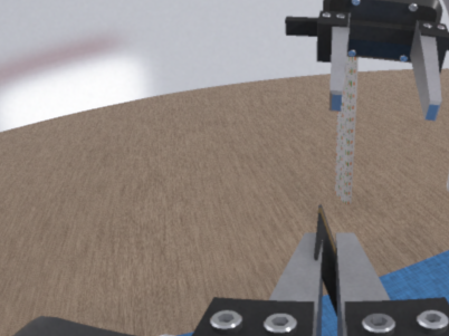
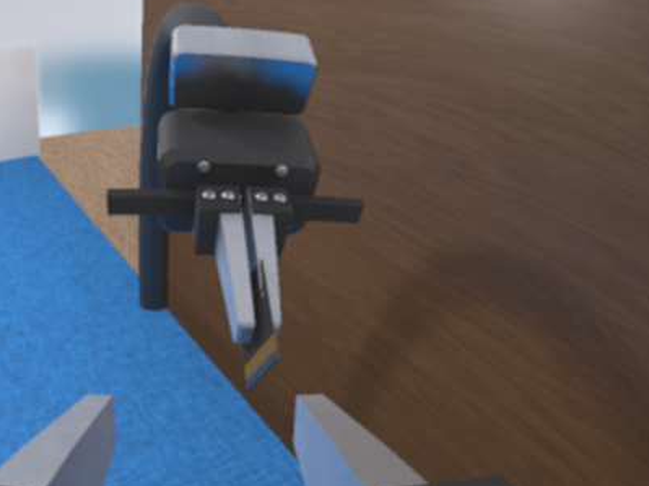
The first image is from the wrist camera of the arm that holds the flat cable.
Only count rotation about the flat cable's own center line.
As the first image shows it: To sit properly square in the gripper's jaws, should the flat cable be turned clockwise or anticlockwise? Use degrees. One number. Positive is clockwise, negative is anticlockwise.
+18.2
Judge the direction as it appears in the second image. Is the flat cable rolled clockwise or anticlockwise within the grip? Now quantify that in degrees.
18.2 deg clockwise
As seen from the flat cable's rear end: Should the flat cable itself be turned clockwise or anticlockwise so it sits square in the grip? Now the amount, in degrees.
18.2 deg clockwise
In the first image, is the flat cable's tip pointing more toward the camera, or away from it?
Away
